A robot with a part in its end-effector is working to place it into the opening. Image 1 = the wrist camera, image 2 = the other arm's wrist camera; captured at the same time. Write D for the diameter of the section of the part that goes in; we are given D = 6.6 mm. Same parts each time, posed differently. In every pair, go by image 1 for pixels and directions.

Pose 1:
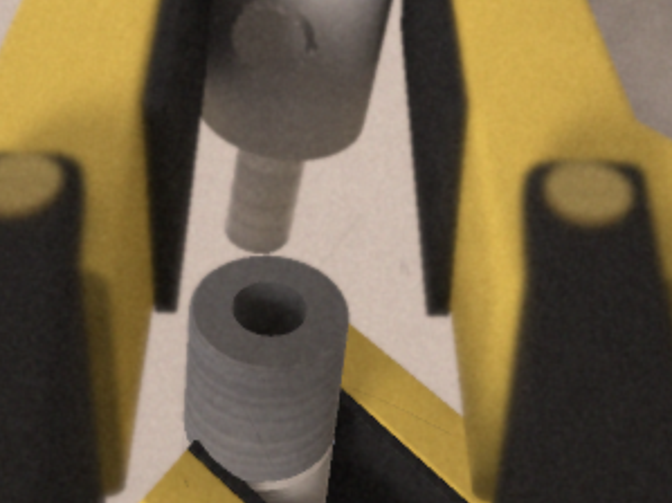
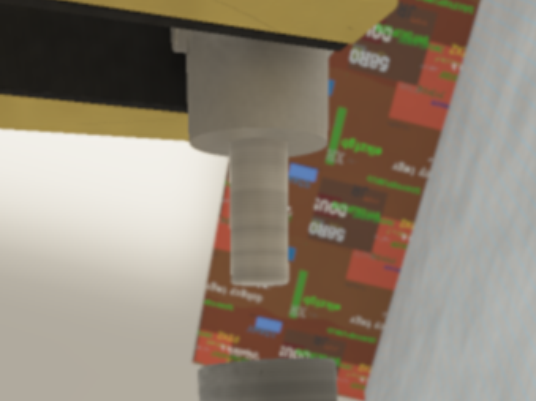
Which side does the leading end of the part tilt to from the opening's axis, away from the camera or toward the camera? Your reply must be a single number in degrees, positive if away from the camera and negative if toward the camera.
-1

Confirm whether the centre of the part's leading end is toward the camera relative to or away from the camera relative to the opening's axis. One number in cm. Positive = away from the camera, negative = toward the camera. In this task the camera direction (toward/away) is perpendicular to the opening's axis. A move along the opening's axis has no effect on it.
0.07

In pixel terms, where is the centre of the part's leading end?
(256, 231)

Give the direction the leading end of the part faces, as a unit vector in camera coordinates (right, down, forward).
[-0.17, 0.85, 0.49]

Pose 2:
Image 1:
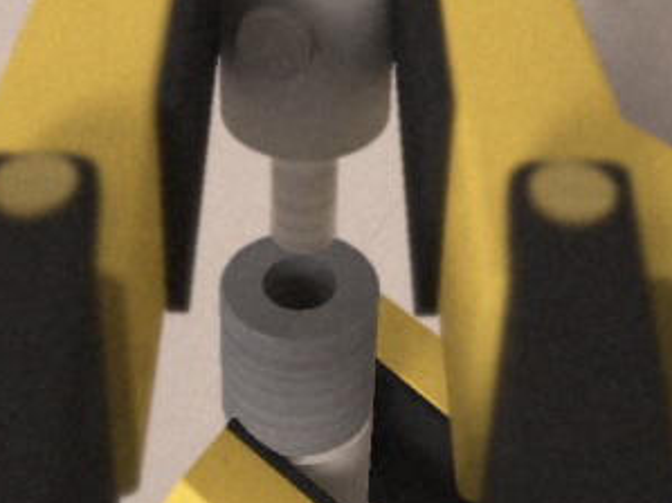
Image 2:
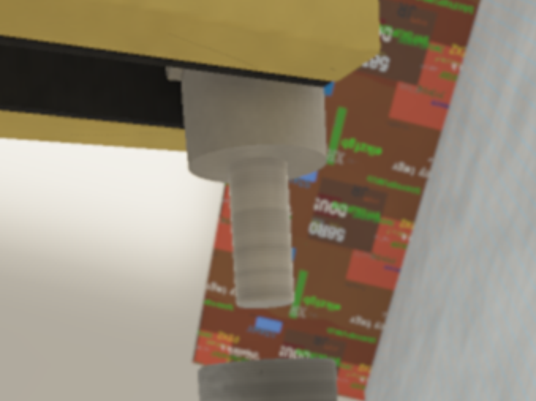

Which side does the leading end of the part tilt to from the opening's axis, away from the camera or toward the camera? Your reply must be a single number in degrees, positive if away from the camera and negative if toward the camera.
0

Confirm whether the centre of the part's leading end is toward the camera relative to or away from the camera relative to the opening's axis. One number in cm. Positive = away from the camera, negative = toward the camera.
0.02

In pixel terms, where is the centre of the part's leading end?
(303, 231)

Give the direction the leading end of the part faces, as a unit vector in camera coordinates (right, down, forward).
[-0.02, 0.86, 0.52]

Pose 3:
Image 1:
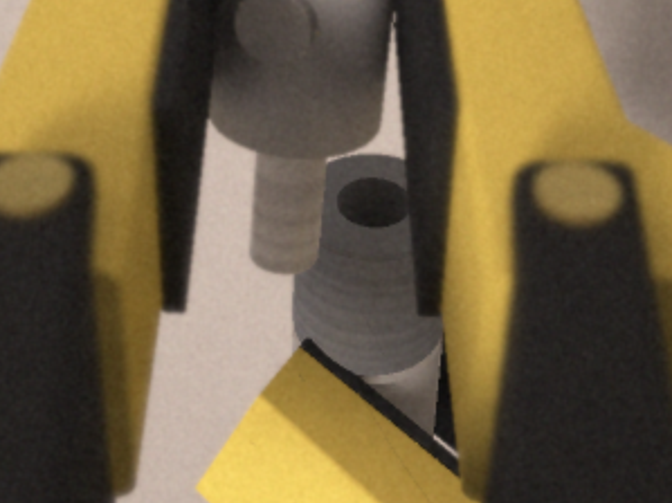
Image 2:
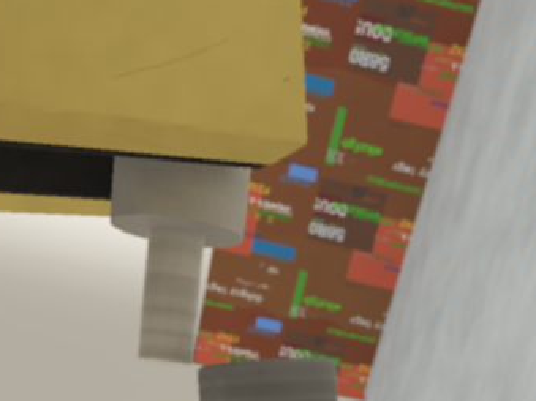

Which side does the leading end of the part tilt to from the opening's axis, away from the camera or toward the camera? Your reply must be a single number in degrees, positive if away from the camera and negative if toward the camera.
-9

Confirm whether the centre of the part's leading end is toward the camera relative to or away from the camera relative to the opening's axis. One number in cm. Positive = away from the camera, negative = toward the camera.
-0.92

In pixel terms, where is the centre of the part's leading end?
(282, 255)

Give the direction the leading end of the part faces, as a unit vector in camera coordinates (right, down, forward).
[-0.08, 0.92, 0.38]
